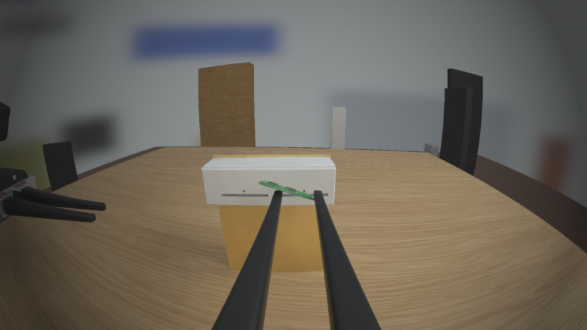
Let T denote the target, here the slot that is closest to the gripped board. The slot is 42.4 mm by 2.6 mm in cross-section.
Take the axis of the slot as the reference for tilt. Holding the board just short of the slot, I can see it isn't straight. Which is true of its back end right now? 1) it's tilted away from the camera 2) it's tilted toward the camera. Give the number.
2

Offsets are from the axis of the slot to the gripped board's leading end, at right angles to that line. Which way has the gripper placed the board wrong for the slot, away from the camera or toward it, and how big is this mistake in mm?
Toward the camera, 10.7 mm.

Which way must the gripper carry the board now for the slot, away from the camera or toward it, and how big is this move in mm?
Away from the camera, 10.7 mm.

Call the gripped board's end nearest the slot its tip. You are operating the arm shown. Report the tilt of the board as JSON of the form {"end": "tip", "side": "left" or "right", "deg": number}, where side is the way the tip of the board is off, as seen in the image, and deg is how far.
{"end": "tip", "side": "left", "deg": 2.2}

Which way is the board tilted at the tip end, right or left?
Left

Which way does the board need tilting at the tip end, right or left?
Right

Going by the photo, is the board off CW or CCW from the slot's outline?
It's off 17.6° CW.

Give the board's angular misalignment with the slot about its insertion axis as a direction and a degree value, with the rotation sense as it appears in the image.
clockwise 17.6 deg

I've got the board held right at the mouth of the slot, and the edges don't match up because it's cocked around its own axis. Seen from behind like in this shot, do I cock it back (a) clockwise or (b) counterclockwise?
b

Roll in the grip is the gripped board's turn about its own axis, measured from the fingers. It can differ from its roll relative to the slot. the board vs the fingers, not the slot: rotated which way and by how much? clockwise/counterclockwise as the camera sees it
clockwise, 16.6°

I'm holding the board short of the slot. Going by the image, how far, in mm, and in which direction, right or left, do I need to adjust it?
12.2 mm, right

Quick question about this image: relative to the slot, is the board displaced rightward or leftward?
It's displaced leftward.
